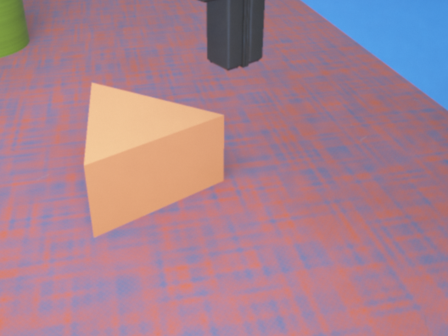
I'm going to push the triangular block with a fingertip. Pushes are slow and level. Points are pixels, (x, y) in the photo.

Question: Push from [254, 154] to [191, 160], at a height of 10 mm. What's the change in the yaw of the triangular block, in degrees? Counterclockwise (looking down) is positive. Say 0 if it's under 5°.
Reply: -16
